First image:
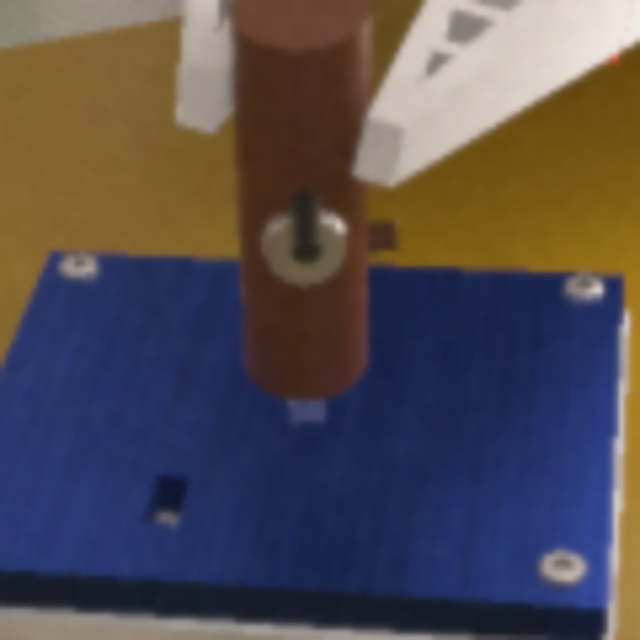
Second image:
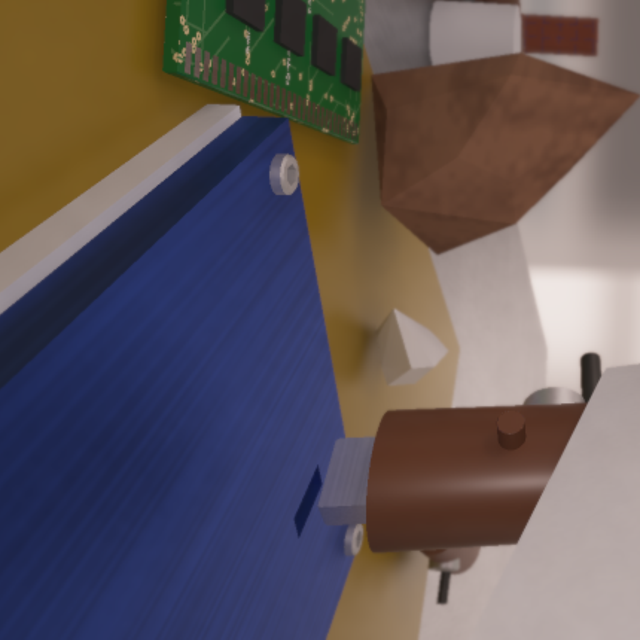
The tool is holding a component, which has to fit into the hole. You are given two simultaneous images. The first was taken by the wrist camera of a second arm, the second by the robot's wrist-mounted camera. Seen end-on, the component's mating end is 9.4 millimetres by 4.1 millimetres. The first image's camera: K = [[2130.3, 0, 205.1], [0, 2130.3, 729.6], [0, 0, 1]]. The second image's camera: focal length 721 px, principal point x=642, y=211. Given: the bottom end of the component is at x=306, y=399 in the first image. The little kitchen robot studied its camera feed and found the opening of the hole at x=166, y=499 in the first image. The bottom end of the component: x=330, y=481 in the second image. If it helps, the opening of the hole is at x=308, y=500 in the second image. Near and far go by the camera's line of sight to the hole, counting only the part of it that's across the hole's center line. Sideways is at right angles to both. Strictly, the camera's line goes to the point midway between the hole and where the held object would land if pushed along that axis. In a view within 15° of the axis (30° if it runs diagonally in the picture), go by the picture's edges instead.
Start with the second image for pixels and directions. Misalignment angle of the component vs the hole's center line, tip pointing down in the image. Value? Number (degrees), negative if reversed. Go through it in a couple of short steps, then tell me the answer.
Tip at x=330, y=481
20 mm back along its center line: x=493, y=473
If it were straight, that would be at x=493, y=482
The difference has a component of 9.6 px up in the image
At about 8.43 px/mm, that's 9.6 / 8.43 = 1.1 mm
Its rear end leans asin(1.1 / 20) = 3° that way, so its tip points down in the image
Answer: 3
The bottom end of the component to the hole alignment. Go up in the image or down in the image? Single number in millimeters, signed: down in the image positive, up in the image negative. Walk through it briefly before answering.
Tip at x=330, y=481, hole at x=308, y=500
Gap along the axis ≈ 8.6 mm
Pushed straight in, it lands at x=258, y=480
Its miss has a component of 19.8 px up in the image
Scale that way ≈ 8.07 px/mm
Offset = 19.8 / 8.07 = 2.5 mm
Answer: 2.5
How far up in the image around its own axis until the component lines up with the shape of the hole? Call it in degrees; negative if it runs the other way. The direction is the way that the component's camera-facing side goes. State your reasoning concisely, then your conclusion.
Across its tip, its midline runs from x=321, y=515 to x=338, y=449
Matched to the hole, that would run from x=320, y=511 to x=339, y=453
So it's rolled about 9° down in the image
Answer: 9
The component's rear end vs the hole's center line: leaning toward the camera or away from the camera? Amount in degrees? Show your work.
If it were straight, the component would be seen about 72° from end-on
It's seen about 74° from end-on
Its rear end leans 74 - 72 = 2° away from the camera, so its tip points toward the camera
Answer: Away, 2 degrees
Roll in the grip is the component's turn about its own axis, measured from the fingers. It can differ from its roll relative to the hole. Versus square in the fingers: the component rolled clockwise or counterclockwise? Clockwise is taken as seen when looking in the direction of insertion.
Counterclockwise
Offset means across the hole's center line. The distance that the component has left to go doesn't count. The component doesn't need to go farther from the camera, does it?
Yes, it does.
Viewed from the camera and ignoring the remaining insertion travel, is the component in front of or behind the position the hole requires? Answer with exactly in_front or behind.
in_front
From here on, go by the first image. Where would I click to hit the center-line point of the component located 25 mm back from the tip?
x=303, y=221
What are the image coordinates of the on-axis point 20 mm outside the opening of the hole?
x=154, y=359
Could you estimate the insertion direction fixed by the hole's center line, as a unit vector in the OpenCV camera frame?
[0.05, 0.74, 0.67]
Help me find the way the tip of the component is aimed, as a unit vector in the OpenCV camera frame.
[0.05, 0.69, 0.72]
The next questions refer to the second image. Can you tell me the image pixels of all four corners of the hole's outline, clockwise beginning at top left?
x=318, y=464, x=322, y=484, x=298, y=539, x=293, y=518
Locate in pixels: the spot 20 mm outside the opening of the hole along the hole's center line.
x=447, y=501
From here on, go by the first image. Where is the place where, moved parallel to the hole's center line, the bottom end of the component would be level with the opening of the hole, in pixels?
x=307, y=457
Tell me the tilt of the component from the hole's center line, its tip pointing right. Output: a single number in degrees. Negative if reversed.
0
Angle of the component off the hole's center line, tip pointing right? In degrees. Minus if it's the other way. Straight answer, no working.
0
